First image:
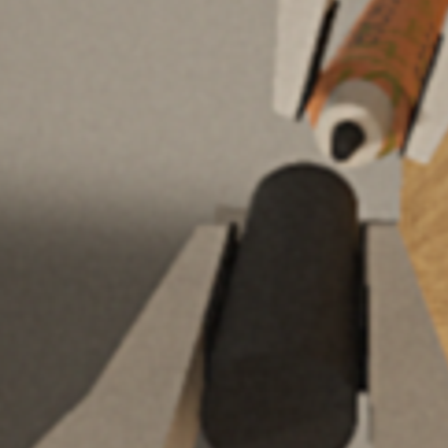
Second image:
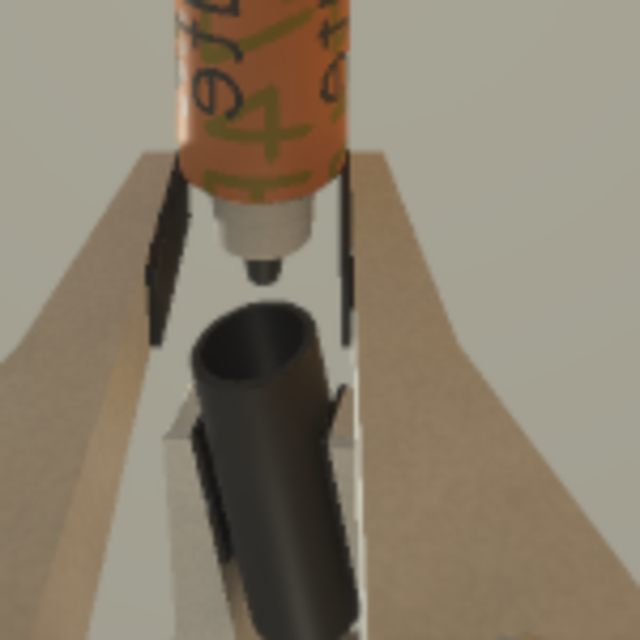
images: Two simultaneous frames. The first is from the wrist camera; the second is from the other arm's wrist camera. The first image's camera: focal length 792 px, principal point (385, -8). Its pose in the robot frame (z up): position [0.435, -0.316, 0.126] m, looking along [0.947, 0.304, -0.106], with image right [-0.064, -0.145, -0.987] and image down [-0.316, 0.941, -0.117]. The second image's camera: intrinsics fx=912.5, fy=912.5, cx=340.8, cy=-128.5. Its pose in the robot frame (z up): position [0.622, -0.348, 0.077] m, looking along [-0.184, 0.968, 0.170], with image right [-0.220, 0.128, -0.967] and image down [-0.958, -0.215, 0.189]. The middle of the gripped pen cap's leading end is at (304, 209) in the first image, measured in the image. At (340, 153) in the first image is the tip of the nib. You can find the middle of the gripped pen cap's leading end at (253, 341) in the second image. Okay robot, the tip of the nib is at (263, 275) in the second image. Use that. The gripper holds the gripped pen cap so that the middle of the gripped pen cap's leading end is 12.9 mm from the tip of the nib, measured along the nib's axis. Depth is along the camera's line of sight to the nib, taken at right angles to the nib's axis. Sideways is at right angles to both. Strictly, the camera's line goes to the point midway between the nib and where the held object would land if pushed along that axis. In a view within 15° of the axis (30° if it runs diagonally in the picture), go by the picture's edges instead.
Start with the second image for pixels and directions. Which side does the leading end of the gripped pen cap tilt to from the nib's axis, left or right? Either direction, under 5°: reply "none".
Left

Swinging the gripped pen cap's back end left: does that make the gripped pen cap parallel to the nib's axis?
Yes

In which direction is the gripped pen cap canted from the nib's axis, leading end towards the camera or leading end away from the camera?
Away

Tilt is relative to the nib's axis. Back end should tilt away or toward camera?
away

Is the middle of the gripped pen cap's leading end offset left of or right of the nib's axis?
Left

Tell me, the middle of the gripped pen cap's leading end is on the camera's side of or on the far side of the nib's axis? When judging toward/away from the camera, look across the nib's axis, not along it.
Far side

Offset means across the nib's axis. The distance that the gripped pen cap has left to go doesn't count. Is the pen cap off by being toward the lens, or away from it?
Away from the lens, 4.0 mm.
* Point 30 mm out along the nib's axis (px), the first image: (289, 258)
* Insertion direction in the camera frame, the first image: [0.17, -0.28, 0.94]
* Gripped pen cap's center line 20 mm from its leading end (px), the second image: (282, 469)
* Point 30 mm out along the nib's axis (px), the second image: (264, 473)
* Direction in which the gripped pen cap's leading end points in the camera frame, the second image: [-0.18, -0.97, -0.18]
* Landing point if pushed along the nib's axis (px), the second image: (252, 256)
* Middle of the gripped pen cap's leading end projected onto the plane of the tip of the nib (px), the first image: (324, 169)

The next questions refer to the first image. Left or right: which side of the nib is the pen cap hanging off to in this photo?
left

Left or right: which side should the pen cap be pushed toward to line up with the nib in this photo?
right

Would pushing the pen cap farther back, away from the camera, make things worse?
Yes

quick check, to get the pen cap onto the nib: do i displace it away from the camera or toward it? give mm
toward the camera, 4.1 mm
